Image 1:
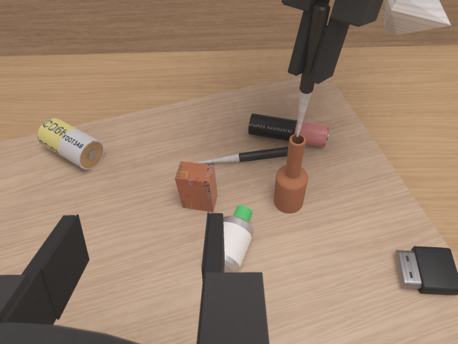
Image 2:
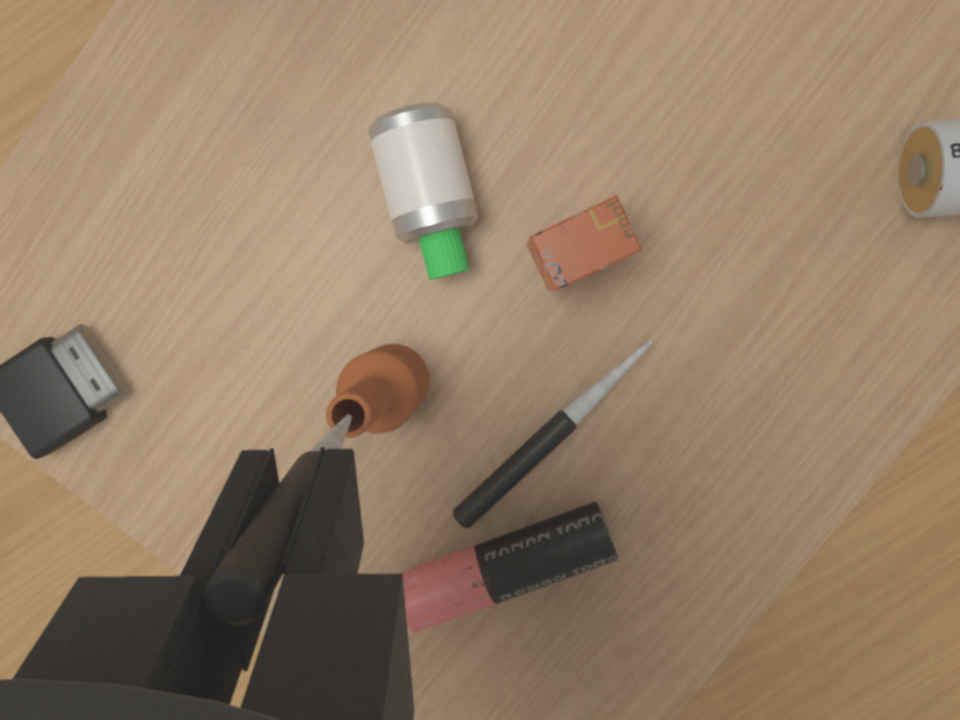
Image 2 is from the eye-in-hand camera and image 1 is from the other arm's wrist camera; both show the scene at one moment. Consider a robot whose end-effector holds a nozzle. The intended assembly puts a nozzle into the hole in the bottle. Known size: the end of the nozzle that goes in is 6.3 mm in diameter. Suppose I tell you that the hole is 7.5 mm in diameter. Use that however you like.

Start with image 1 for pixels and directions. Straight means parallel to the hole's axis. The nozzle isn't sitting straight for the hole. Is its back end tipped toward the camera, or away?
Away
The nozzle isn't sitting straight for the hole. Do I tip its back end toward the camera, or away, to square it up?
Toward
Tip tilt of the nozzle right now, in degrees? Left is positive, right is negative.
+2°
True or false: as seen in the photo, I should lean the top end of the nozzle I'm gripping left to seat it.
True
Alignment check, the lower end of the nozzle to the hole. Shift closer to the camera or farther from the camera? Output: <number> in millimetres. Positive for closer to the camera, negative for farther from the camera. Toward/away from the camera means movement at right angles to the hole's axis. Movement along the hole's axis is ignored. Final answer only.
0
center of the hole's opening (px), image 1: [297, 139]
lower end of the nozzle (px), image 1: [297, 136]
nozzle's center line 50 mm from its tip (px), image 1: [311, 62]
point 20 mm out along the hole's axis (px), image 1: [301, 115]
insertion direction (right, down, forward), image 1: [0.04, 0.60, 0.80]
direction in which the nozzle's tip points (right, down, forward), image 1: [-0.01, 0.69, 0.73]
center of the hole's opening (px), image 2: [348, 415]
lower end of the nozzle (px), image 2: [348, 417]
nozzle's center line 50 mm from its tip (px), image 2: [292, 506]
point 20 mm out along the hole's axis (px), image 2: [327, 431]
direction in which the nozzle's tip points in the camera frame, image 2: [0.02, -0.21, 0.98]
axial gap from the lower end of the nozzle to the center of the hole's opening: 3 mm
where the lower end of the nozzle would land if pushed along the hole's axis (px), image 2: [350, 415]
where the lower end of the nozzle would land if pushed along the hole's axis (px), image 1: [296, 138]
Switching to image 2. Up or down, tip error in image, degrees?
Up 7°
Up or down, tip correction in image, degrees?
Down 7°
